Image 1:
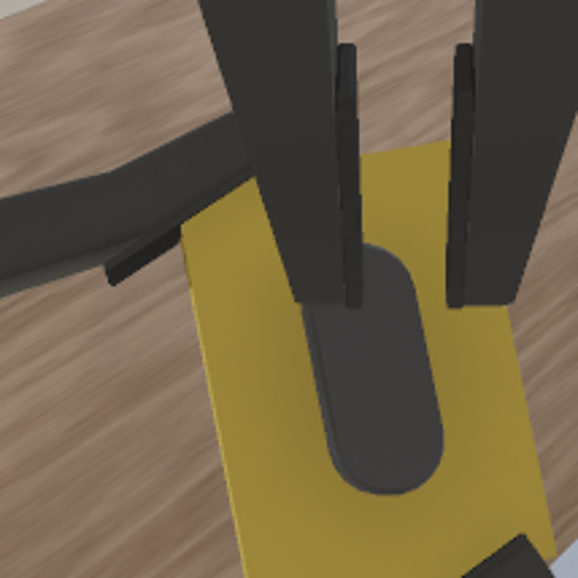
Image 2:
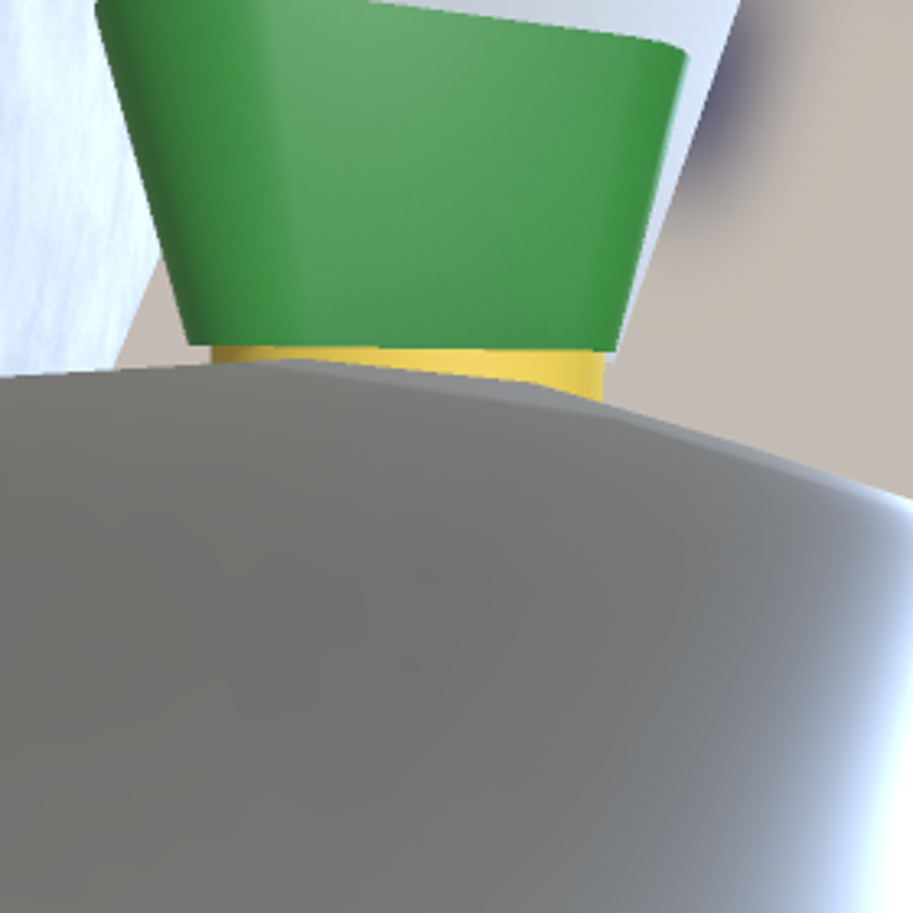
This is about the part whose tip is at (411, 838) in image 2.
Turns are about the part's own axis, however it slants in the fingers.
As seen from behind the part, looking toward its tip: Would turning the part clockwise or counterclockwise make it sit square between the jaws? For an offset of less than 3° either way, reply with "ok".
Clockwise
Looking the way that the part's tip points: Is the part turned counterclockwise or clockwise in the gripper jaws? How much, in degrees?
24° counterclockwise
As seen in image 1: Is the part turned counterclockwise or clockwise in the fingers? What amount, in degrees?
24° clockwise
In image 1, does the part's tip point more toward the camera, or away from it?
Toward
